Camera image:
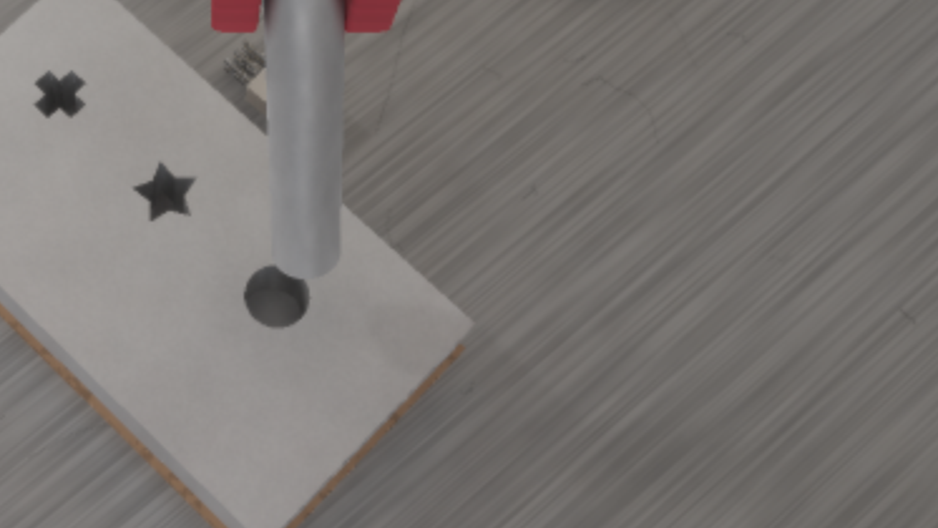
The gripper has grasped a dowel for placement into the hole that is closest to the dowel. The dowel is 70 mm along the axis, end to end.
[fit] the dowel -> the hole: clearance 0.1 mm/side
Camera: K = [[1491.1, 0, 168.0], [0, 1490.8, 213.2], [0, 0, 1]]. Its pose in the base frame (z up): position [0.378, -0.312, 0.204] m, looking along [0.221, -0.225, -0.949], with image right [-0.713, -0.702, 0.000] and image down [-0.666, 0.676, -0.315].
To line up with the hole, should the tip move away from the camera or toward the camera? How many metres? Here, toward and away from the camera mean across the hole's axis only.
0.003 m toward
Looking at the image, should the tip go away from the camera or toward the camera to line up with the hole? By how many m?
0.003 m toward
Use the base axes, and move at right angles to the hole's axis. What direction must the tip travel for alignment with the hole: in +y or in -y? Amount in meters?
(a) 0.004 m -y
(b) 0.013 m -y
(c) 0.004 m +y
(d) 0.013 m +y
c
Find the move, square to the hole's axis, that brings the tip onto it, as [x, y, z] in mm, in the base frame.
[0.6, 4.0, 0.0]
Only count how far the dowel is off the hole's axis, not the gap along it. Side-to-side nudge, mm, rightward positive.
-2 mm
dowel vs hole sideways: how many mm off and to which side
2 mm, right
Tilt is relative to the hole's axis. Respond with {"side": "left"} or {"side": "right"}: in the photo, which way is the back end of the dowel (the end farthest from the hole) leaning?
{"side": "left"}
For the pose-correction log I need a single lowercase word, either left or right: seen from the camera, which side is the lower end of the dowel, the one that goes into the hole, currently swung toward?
right
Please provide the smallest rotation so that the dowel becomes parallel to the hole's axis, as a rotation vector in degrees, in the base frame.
[-13, -19, 0]
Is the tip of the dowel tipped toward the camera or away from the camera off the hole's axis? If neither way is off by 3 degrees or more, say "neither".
Toward
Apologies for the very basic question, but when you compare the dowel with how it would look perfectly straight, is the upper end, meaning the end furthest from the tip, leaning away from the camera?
Yes
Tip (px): (305, 252)
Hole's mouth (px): (277, 296)
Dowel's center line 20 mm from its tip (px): (305, 162)
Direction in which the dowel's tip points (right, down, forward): [0.07, 0.65, 0.76]
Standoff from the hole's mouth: 0.016 m
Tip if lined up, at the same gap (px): (284, 267)
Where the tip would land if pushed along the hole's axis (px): (297, 281)
